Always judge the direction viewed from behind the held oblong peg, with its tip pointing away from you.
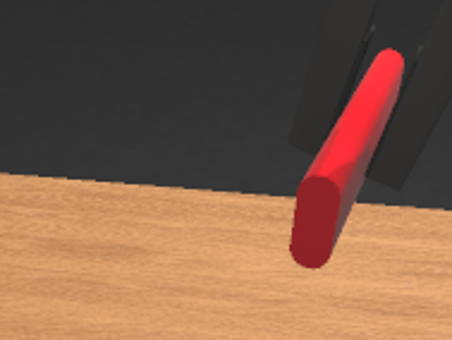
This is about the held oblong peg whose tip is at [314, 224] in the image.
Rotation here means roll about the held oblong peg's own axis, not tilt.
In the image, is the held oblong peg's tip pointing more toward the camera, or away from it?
toward

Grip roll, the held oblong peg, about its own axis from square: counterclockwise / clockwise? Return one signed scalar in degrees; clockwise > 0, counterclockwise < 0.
+12
